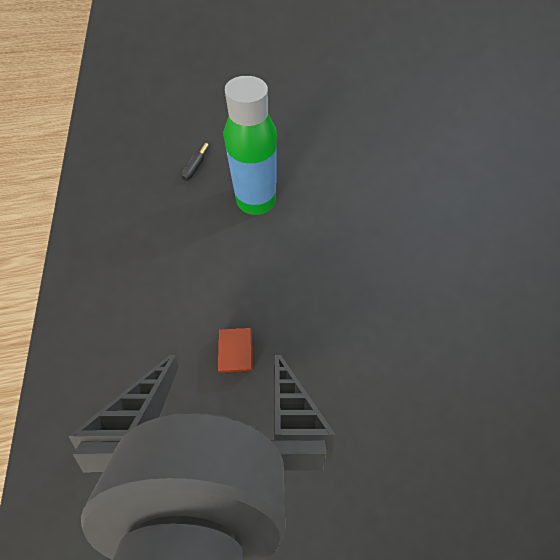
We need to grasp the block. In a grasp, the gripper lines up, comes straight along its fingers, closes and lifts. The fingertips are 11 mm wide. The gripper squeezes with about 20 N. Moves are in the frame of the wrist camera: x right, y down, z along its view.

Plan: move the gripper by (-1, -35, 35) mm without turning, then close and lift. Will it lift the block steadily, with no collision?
No

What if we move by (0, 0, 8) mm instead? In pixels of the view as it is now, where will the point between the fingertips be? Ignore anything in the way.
(228, 357)

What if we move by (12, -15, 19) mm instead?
(248, 331)

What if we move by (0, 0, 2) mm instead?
(226, 360)

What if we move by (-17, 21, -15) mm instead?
(191, 404)

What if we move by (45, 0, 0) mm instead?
(296, 361)
